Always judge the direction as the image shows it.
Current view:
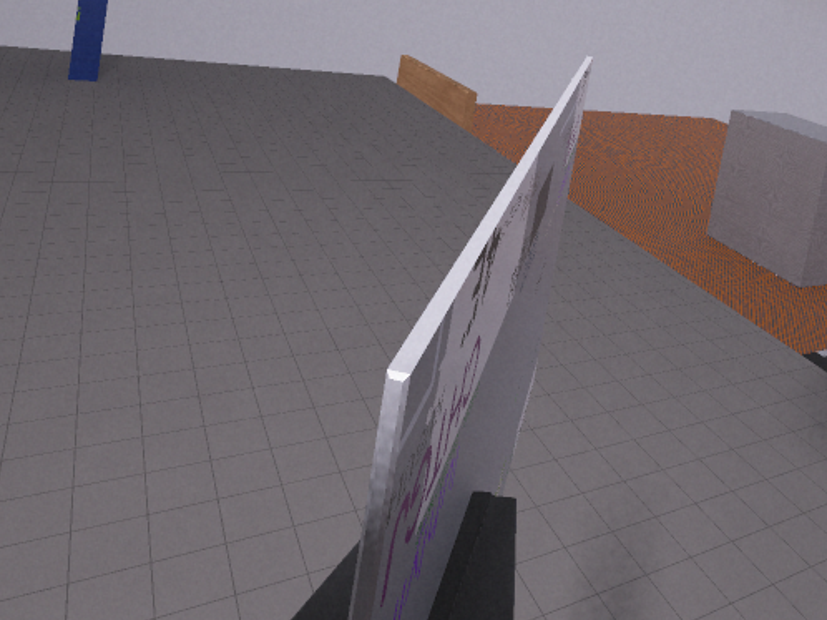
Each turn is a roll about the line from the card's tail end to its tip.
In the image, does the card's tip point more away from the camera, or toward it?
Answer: Away
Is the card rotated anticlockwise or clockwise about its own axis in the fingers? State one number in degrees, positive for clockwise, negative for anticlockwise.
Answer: +8
